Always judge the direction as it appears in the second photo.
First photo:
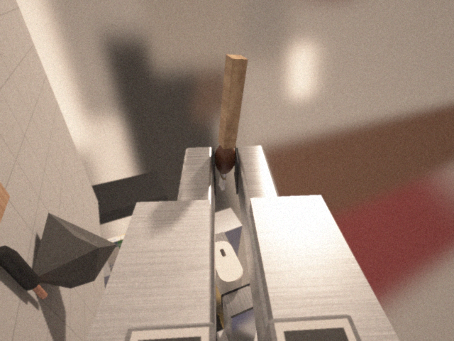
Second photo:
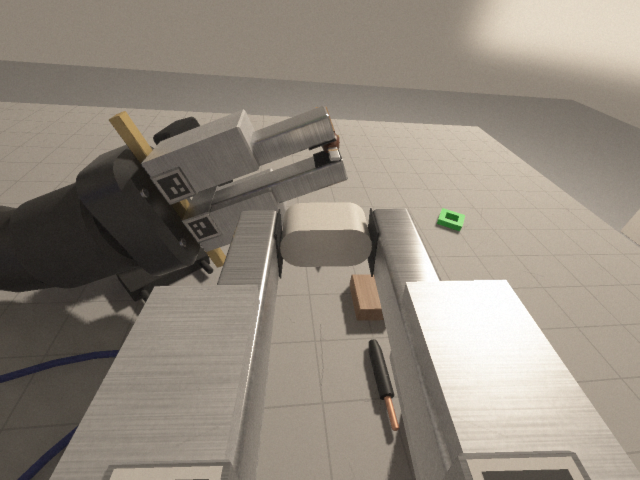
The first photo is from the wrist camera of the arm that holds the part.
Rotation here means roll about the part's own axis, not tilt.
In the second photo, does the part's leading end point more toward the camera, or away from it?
Toward
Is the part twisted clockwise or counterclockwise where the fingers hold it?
Clockwise
